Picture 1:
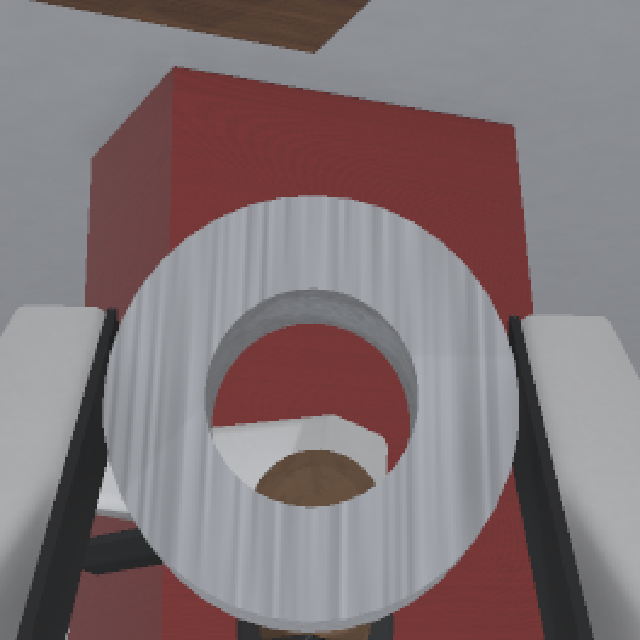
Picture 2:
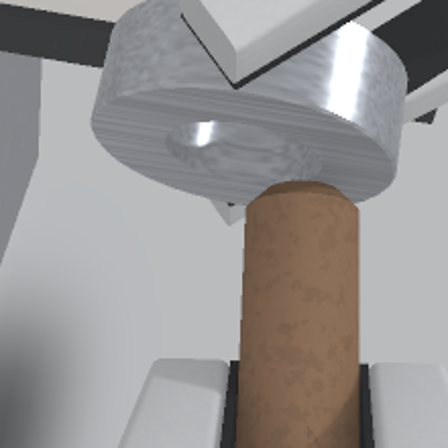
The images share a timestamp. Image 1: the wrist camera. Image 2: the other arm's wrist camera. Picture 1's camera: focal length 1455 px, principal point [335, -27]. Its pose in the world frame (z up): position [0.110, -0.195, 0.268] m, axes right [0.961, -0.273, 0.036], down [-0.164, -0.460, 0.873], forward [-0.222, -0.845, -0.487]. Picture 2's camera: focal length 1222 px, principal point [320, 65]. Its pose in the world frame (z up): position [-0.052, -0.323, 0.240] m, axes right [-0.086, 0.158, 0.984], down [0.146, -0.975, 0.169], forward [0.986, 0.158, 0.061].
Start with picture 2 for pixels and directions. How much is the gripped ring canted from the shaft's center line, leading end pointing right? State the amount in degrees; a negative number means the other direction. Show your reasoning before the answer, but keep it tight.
Leading end at [243, 155]
10 mm back along its center line: [258, 69]
If it were straight, that would be at [247, 67]
The difference has a component of 11.8 px right
At about 9.36 px/mm, that's 11.8 / 9.36 = 1.3 mm
Its rear end leans asin(1.3 / 10) = 7° that way, so its leading end points left
Answer: -7

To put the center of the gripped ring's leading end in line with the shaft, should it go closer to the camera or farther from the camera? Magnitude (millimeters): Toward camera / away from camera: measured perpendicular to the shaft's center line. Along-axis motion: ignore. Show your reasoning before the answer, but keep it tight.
Picture 2: leading end at [243, 155], shaft at [302, 193]
Picture 1: leading end at [311, 421], shaft at [316, 512]
Let g be the gap along the axis, d the offset away from picture 2's camera, and s the offset to the right in picture 2
s ≈ -6.3 mm
In picture 2 it looks 3.8 mm out along the axis: 0.94 g - 0.33 d - 0.01 s = 3.8
In picture 1 it looks -0.6 mm across the axis (right is positive): 1.0 d - 0.04 s = -0.6
Solving: g = 3.7 mm, d = -0.9 mm
Answer: Farther, 0.9 mm

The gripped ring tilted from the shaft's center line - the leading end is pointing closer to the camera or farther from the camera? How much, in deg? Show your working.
Leading end at [243, 155]
10 mm back along its center line: [258, 69]
If it were straight, that would be at [247, 67]
The difference has a component of 0.4 px farther from the camera
At about 3.97 px/mm, that's 0.4 / 3.97 = 0.1 mm
Its rear end leans asin(0.1 / 10) = 1° that way, so its leading end points closer to the camera
Answer: Closer, 1°
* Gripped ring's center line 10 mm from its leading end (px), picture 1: [311, 394]
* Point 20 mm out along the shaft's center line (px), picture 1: [317, 433]
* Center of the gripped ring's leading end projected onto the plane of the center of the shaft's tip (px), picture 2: [241, 188]
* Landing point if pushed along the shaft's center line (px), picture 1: [311, 436]

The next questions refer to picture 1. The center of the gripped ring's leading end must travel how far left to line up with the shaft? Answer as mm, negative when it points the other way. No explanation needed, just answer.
-0.5

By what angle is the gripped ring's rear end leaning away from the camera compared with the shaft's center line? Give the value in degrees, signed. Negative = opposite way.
-7
